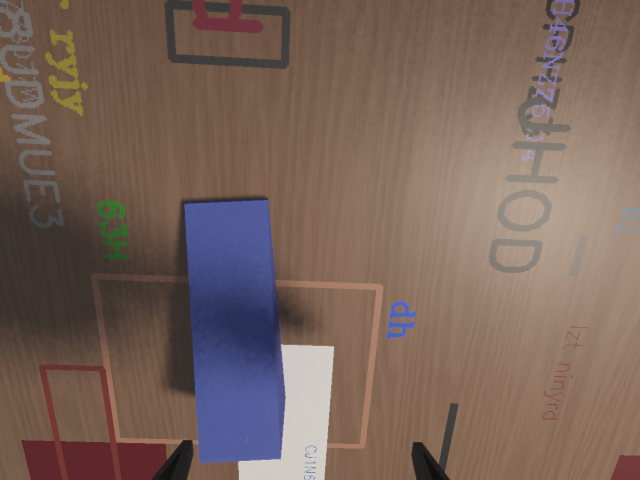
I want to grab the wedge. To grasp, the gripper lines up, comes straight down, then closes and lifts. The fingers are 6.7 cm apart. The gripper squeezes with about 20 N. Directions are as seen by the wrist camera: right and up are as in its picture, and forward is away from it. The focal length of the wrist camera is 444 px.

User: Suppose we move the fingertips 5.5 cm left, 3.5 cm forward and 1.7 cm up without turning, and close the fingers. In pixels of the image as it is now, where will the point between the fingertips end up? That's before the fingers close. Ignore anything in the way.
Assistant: (164, 360)

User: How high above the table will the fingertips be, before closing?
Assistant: 1.2 cm

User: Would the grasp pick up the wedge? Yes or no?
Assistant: No

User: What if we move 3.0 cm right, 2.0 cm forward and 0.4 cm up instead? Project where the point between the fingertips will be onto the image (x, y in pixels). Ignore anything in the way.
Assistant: (390, 408)

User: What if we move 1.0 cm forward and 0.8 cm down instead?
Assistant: (304, 456)
